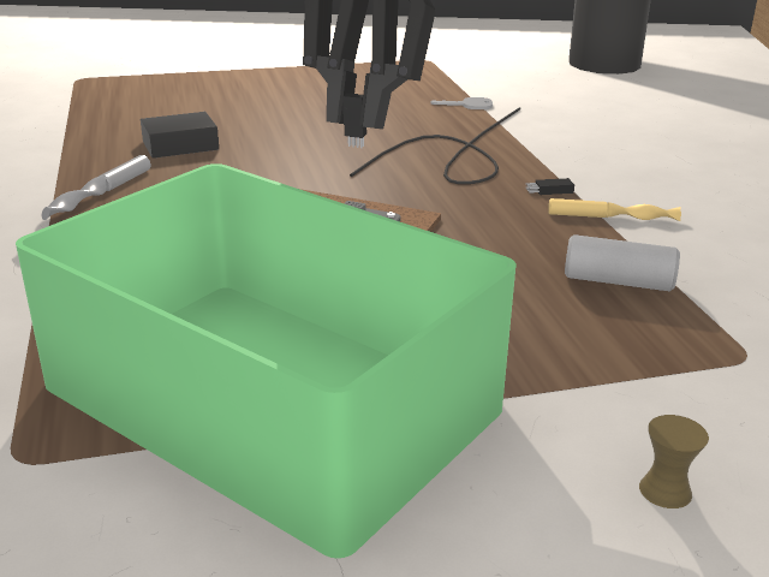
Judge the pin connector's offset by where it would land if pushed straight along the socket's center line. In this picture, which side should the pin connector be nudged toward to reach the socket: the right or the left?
It should be nudged toward the left.

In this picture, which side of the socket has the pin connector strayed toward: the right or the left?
It has strayed toward the right.

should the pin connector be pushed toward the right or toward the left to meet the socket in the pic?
toward the left

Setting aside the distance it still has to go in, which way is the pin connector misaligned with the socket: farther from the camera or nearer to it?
Farther

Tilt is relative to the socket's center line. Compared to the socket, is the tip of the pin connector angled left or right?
Right.
